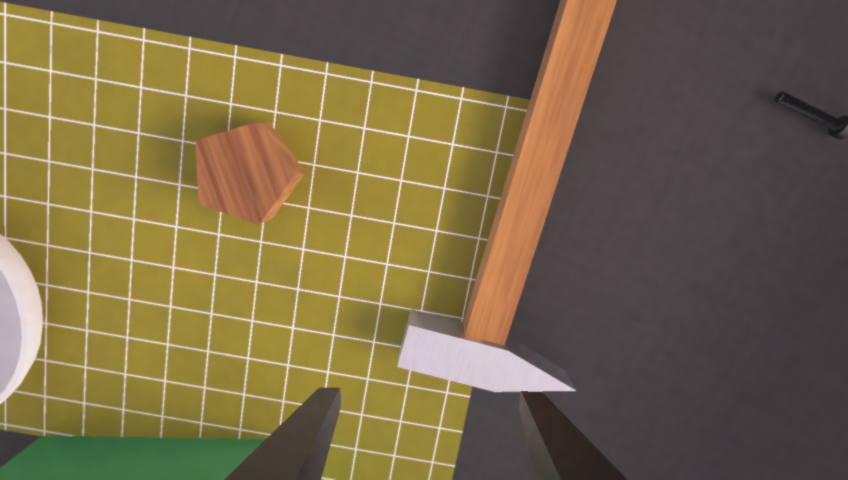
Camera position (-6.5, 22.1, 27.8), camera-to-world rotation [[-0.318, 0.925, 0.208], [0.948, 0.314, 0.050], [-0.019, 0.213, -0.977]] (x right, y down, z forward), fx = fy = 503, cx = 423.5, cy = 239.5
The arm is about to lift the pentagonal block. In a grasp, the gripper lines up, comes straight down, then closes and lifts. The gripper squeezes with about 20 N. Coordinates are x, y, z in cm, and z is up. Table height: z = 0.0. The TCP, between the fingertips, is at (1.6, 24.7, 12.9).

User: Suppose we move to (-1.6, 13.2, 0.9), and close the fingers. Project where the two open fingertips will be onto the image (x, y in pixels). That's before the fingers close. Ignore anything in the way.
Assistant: (193, 163) and (301, 164)

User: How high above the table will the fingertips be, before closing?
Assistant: 0.9 cm

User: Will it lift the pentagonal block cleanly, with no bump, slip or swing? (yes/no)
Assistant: yes
